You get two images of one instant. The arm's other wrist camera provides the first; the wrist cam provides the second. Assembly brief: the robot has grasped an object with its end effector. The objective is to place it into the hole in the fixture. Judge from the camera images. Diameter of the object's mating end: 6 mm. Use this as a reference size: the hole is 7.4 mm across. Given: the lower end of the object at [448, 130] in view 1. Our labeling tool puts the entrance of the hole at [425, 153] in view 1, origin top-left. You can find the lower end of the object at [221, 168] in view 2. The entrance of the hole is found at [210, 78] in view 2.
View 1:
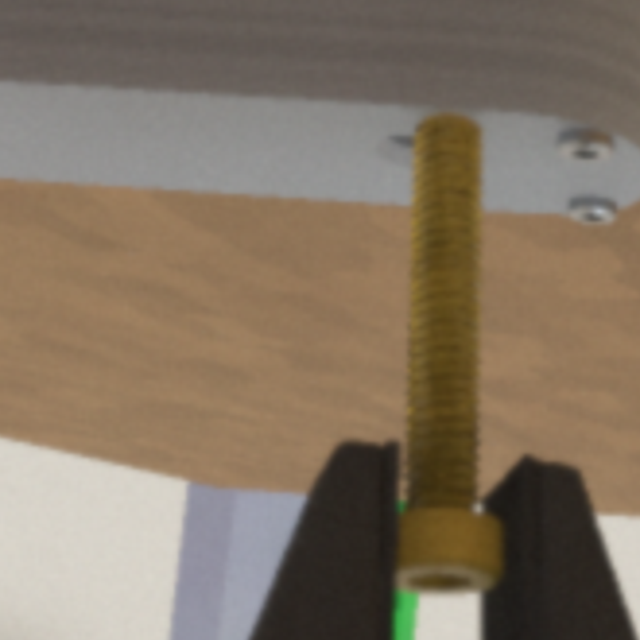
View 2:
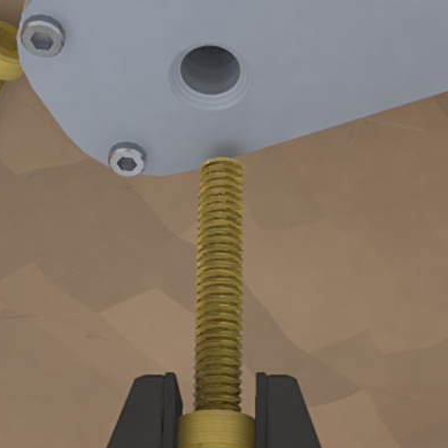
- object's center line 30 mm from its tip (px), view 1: [442, 465]
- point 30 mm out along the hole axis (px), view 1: [392, 473]
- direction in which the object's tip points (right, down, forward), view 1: [0.00, -0.93, 0.37]
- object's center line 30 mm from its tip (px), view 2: [217, 382]
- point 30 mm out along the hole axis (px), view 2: [204, 263]
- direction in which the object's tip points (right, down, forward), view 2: [0.00, -0.93, 0.37]
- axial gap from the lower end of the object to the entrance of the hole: 1.8 mm
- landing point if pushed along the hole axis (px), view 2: [221, 158]
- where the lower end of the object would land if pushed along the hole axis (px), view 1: [450, 110]
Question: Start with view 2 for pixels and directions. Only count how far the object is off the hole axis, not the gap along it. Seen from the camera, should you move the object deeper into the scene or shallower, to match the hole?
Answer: Shallower
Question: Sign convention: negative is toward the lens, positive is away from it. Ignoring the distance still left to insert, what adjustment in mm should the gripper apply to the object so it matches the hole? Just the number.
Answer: -13.0
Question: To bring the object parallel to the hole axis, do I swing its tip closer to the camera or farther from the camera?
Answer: farther
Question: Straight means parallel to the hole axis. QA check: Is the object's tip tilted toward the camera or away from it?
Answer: The tip is tilted 15° toward the camera.
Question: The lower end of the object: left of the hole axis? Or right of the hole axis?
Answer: right
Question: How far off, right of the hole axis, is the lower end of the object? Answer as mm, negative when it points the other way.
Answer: 1.7
